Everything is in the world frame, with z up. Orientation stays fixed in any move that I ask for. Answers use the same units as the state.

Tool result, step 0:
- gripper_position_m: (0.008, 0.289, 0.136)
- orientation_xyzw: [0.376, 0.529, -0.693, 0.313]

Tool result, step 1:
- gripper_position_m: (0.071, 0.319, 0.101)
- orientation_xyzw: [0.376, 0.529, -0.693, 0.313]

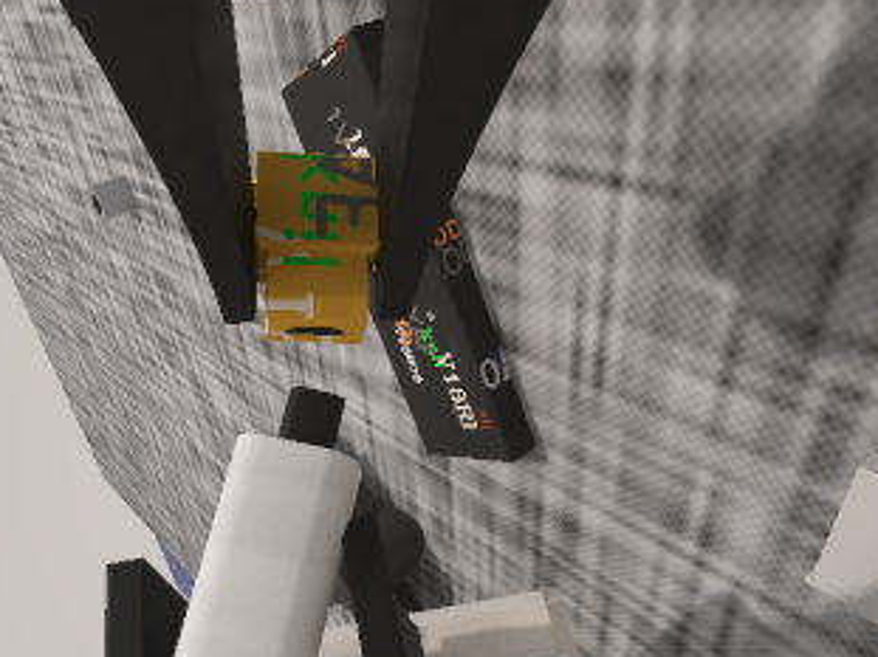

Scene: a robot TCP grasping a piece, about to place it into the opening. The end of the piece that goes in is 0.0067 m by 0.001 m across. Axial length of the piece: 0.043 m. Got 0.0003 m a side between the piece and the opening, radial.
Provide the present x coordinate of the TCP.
0.071
